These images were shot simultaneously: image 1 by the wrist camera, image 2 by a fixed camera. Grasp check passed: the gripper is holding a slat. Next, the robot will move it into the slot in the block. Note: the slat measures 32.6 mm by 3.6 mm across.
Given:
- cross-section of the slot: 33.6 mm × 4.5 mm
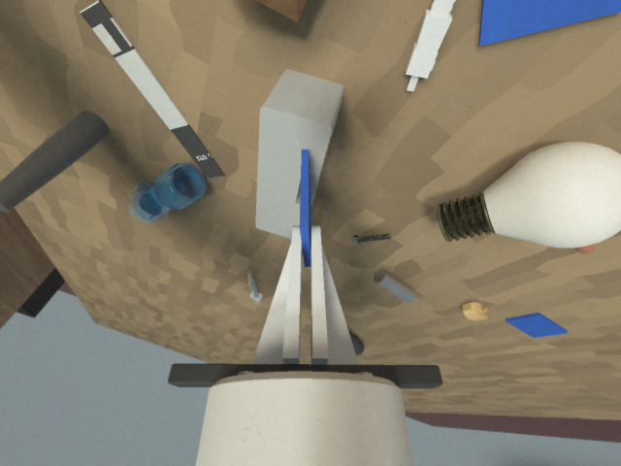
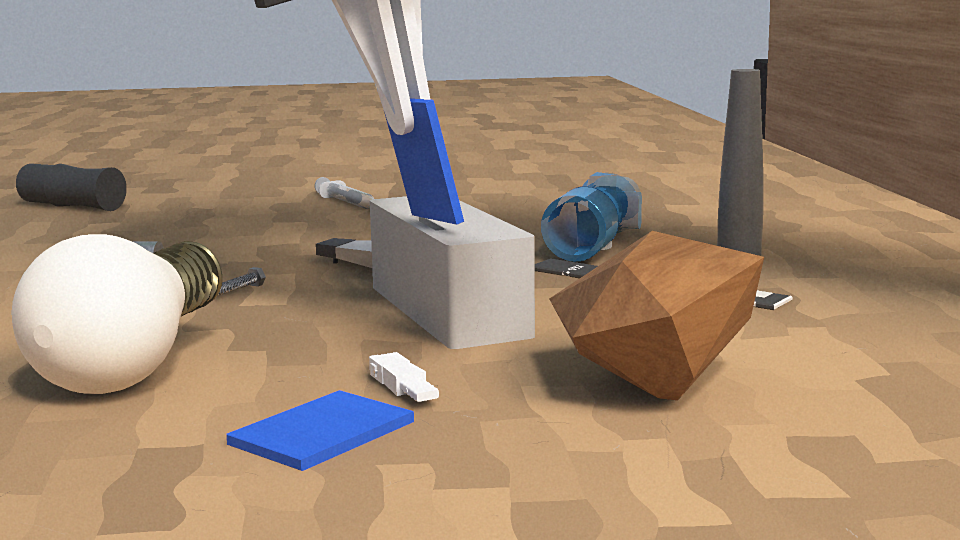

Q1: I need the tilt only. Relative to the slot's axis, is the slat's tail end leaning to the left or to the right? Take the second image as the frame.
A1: Left
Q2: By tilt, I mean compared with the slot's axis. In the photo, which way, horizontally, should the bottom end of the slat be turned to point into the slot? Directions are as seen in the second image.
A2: Left
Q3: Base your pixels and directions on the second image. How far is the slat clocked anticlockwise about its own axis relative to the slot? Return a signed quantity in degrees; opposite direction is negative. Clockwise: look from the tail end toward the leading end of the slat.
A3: +13
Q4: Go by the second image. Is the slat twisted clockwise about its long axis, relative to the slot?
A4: No
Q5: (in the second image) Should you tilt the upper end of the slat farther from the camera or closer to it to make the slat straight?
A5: farther
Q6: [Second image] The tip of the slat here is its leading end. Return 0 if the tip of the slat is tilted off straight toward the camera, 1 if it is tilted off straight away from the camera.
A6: 1
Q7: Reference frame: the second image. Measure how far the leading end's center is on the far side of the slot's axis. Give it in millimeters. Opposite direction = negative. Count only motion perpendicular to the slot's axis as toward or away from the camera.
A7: -14.2
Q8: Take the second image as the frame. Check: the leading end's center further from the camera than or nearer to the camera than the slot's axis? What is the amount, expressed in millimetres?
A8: Nearer, 14.2 mm
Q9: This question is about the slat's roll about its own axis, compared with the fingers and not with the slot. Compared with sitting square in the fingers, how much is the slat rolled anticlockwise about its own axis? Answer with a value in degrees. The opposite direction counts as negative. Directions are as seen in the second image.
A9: +3
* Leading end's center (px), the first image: [306, 173]
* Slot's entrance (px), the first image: [302, 186]
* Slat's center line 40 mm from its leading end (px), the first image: [306, 235]
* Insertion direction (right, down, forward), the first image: [0.23, -0.77, 0.60]
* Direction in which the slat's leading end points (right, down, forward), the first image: [0.00, -0.81, 0.59]
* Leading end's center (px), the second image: [437, 218]
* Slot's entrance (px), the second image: [427, 221]
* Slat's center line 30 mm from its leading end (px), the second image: [418, 144]
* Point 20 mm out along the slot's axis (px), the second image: [425, 171]
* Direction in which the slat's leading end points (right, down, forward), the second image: [0.23, 0.92, 0.32]
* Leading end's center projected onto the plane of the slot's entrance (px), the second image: [437, 229]
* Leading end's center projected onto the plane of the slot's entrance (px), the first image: [308, 168]
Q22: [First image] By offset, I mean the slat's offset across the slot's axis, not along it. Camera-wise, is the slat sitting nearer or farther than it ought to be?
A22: nearer
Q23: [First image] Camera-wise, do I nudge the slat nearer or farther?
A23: farther
